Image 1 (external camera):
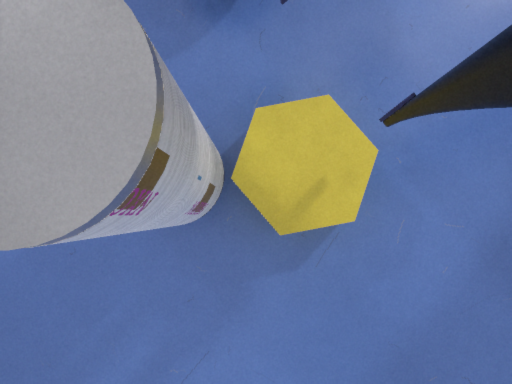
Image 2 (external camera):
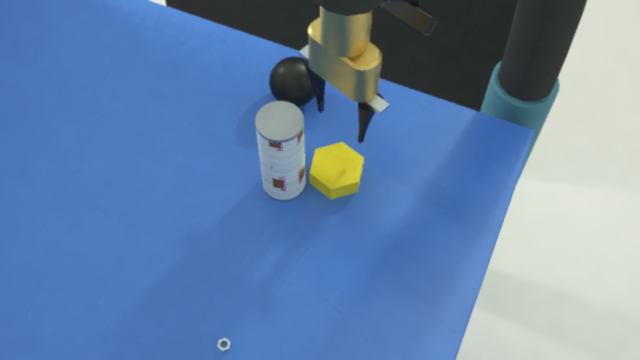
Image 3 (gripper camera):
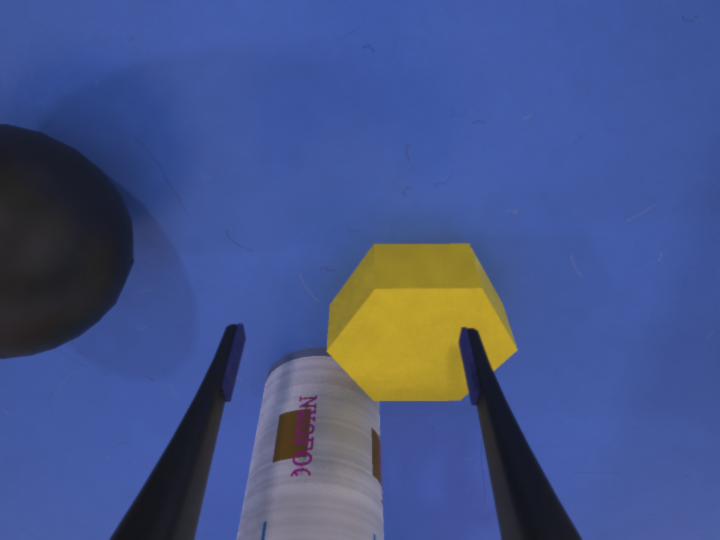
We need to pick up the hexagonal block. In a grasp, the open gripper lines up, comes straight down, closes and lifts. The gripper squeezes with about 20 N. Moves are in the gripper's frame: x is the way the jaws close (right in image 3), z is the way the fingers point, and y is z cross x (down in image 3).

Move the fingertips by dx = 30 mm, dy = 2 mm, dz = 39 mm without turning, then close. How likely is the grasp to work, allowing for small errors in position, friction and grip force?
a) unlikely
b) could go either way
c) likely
b

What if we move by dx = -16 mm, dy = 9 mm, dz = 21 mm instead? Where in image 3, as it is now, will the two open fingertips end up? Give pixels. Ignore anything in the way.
(212, 301) and (399, 304)

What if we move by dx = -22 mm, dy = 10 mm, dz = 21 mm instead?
(193, 303) and (380, 306)
